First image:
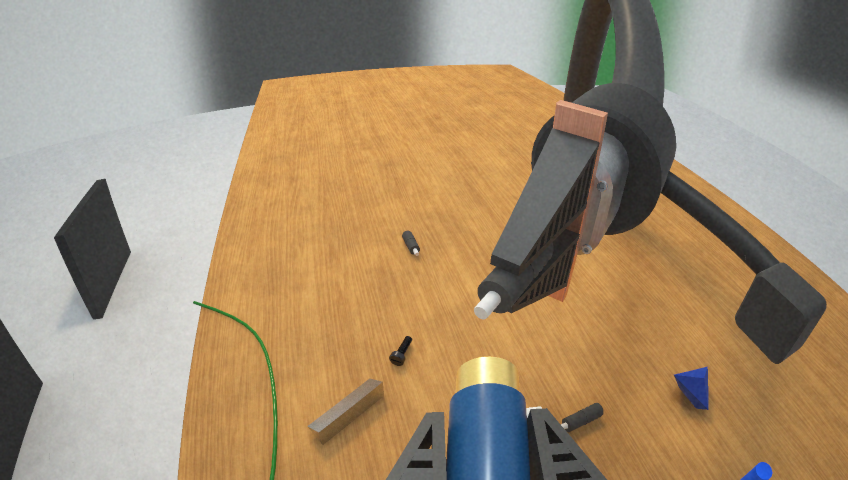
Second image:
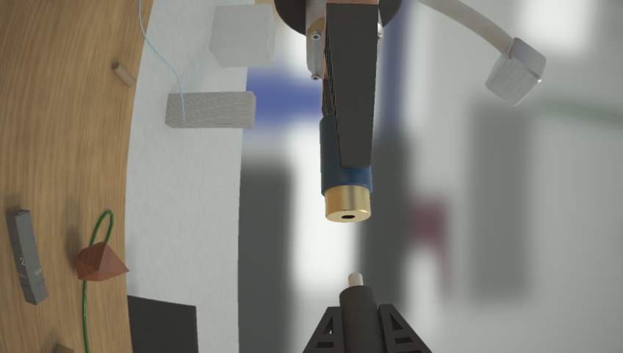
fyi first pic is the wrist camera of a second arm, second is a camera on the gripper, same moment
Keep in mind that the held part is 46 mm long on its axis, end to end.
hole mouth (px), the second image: [348, 217]
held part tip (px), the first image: [480, 313]
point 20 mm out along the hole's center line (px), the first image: [486, 325]
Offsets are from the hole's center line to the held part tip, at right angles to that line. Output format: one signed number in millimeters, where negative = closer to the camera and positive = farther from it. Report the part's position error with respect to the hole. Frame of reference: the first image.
-2.1
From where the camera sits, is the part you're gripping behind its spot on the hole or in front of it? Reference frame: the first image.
In front
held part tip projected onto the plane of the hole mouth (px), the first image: [480, 370]
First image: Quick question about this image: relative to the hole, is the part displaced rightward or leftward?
It's displaced leftward.
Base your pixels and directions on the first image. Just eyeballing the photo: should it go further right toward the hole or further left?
It should go further right.
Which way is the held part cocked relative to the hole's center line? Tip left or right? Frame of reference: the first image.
left
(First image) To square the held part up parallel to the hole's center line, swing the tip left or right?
right
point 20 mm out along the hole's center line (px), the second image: [350, 266]
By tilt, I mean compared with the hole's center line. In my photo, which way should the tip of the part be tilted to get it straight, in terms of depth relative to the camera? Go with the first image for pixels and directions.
Away from the camera
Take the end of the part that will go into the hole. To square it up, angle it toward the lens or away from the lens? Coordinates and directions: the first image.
Away from the lens
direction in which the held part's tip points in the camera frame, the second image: [0.00, -0.59, 0.81]
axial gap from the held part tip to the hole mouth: 23.8 mm
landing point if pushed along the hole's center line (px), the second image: [352, 218]
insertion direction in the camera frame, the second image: [-0.01, -0.92, 0.39]
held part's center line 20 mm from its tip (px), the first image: [508, 280]
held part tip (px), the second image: [354, 276]
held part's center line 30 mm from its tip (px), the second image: [362, 345]
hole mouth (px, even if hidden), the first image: [487, 374]
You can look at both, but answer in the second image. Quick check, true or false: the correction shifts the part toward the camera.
True
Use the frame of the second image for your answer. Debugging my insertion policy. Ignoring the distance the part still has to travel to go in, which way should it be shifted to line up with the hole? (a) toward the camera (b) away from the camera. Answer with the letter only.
a
